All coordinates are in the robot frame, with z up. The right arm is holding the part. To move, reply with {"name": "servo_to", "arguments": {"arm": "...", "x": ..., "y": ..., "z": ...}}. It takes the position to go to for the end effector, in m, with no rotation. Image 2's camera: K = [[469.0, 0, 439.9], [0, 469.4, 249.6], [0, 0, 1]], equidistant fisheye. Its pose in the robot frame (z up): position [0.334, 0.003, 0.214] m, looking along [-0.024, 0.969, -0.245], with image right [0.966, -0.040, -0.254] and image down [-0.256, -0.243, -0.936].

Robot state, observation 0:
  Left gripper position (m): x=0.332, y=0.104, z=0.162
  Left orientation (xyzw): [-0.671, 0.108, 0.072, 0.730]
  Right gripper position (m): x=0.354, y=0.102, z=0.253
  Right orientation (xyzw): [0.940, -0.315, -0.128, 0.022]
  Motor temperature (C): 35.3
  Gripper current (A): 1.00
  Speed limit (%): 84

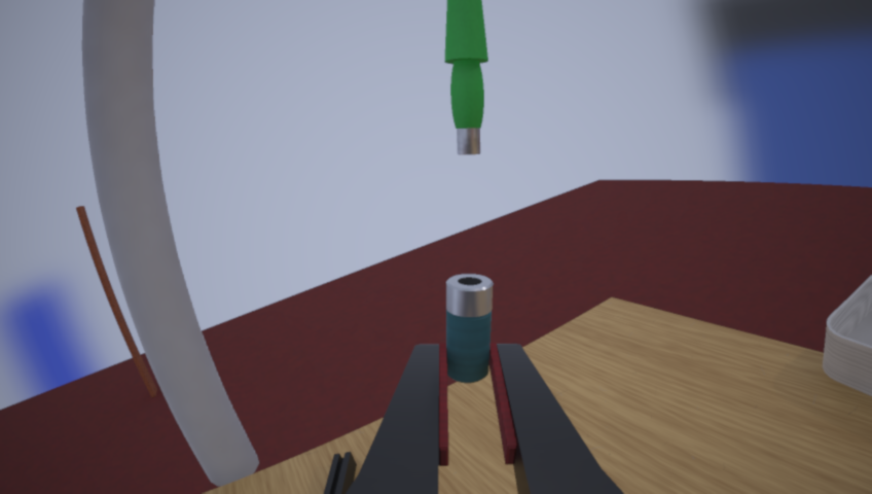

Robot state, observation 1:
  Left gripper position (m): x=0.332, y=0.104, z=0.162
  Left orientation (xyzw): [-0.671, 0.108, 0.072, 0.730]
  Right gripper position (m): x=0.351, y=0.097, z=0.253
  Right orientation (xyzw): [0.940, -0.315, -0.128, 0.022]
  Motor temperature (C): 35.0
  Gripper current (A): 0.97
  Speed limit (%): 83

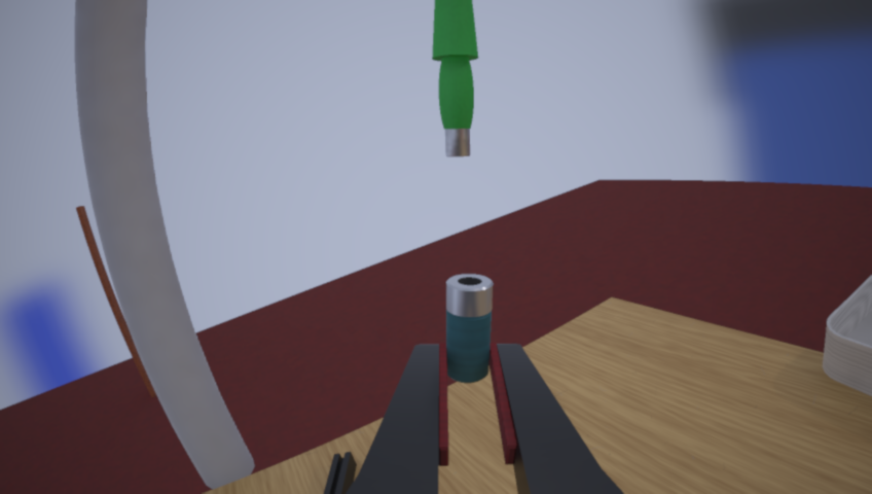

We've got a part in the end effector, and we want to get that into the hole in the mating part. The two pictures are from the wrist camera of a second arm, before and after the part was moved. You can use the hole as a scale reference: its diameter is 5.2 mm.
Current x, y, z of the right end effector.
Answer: x=0.351, y=0.097, z=0.253
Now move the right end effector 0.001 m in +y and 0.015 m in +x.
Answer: {"name": "servo_to", "arguments": {"arm": "right", "x": 0.366, "y": 0.098, "z": 0.253}}
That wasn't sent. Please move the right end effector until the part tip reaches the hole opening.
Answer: {"name": "servo_to", "arguments": {"arm": "right", "x": 0.347, "y": 0.103, "z": 0.225}}
